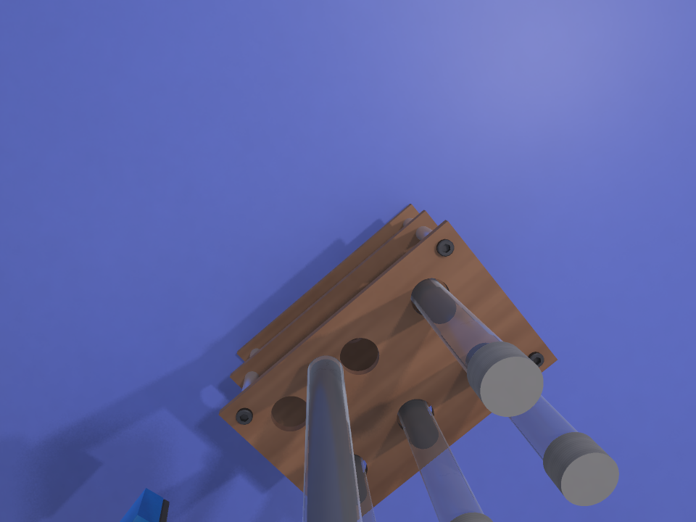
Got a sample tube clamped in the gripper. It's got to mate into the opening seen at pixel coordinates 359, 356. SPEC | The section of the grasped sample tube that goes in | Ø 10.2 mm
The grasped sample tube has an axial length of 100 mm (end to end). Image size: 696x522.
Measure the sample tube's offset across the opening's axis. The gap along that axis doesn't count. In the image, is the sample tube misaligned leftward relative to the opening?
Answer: Yes

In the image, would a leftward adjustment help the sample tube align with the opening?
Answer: No

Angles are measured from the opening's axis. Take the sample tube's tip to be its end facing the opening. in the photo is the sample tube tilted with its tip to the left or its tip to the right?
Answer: right

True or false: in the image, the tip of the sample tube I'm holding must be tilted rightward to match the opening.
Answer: False

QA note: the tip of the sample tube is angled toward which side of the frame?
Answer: Right
